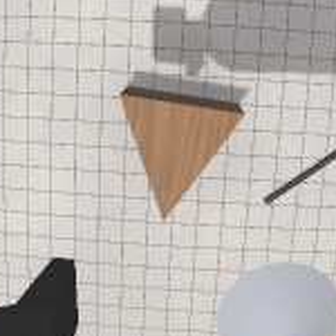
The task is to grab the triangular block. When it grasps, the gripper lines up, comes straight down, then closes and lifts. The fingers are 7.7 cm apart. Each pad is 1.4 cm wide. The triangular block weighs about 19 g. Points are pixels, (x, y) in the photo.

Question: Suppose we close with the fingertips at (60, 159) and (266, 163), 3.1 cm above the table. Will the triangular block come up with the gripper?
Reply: No.
